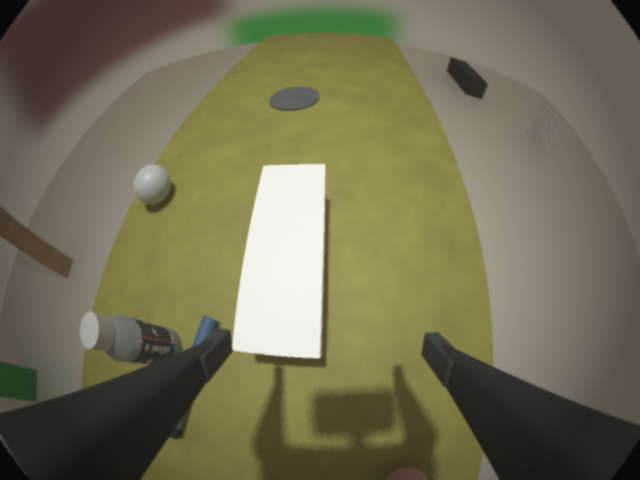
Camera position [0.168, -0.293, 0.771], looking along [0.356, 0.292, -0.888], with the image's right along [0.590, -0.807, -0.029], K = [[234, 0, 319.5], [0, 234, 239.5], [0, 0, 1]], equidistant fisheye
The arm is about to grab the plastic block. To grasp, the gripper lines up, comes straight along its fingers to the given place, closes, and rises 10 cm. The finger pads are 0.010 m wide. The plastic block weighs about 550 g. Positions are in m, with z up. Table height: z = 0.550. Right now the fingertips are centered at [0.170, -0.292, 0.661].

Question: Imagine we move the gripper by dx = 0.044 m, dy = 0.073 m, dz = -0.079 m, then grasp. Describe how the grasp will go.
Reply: It's held firmly, and lifts cleanly.

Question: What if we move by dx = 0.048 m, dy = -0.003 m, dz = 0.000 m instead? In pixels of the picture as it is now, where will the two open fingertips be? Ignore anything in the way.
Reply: [296, 270] and [462, 269]

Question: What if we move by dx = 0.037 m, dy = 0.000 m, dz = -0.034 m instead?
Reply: [289, 299] and [428, 298]
